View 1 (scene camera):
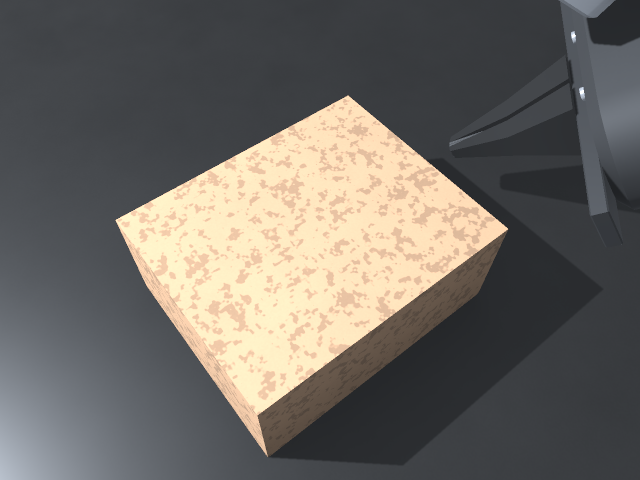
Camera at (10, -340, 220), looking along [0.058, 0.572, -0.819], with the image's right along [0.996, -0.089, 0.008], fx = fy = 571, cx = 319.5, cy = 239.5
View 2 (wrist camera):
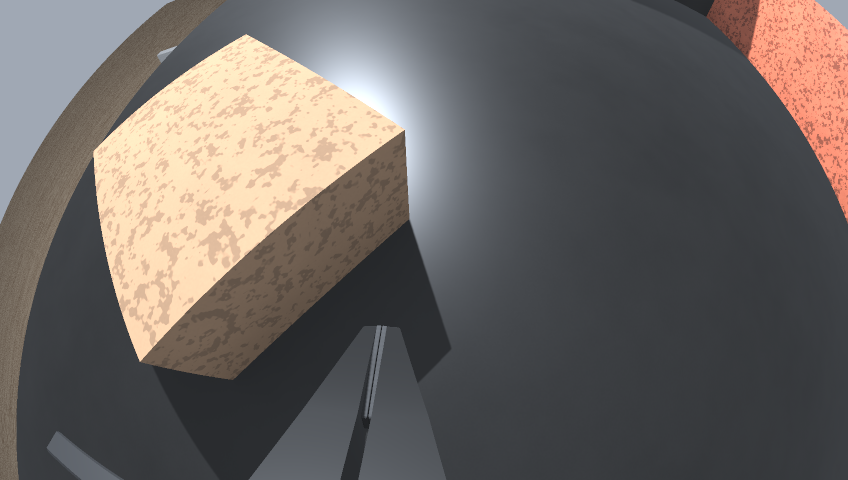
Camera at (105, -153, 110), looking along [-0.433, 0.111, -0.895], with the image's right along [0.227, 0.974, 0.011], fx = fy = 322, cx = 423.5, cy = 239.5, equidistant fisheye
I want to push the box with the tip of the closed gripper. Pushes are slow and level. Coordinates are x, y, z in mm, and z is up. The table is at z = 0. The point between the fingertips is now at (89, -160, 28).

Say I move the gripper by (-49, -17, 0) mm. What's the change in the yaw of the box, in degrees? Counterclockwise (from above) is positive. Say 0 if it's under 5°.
9

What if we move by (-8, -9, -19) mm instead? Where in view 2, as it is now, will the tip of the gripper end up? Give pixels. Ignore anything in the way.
(357, 323)

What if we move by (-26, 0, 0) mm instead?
(366, 243)

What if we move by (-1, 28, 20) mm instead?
(503, 279)

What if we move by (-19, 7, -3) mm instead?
(395, 264)
